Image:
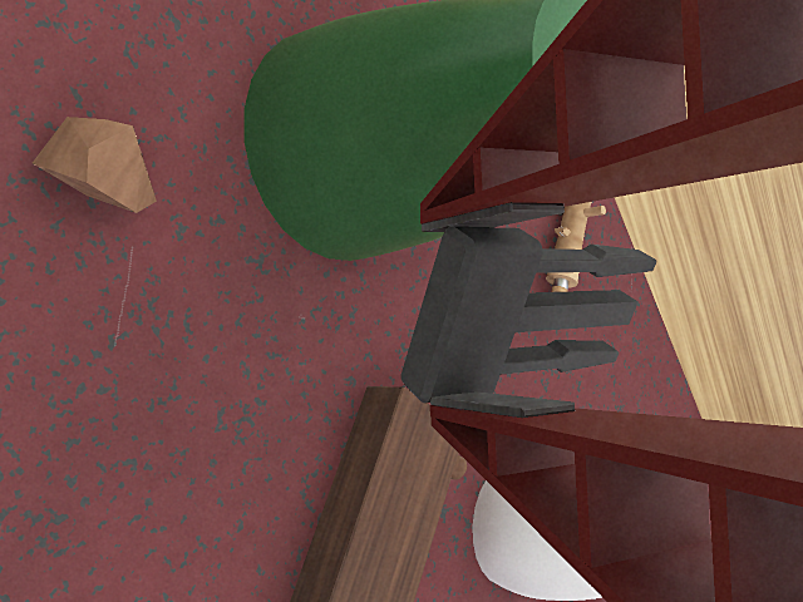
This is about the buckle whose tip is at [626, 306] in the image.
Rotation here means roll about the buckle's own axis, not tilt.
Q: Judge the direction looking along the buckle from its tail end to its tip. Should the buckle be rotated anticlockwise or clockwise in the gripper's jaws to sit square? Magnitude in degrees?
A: 30° anticlockwise
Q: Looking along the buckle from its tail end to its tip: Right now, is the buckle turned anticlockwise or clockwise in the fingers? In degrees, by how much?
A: 30° clockwise
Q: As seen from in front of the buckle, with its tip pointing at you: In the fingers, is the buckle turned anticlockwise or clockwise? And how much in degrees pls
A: 30° anticlockwise
